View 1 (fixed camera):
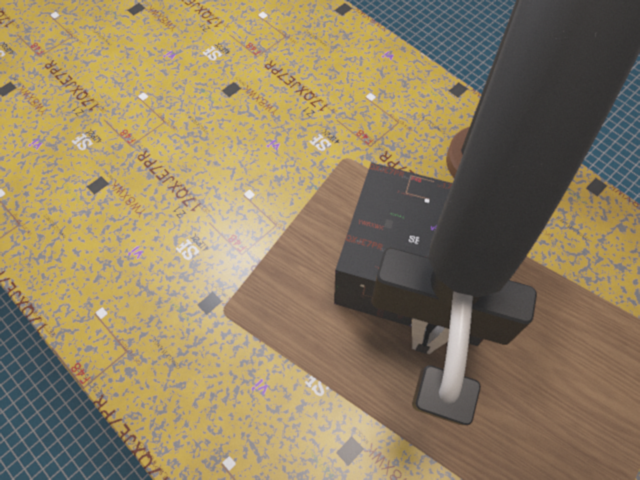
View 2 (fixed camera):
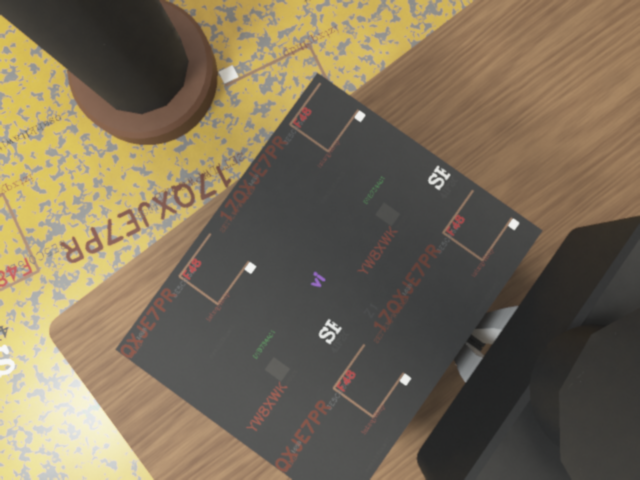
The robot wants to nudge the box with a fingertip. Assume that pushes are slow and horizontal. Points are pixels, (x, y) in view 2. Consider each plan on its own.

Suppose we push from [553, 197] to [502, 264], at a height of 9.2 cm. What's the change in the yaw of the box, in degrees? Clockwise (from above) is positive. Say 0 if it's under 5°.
10

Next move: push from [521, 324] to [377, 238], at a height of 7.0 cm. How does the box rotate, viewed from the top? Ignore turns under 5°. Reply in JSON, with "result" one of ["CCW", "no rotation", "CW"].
{"result": "CCW"}

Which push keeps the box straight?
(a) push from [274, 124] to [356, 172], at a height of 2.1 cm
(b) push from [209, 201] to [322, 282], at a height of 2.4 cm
(b)
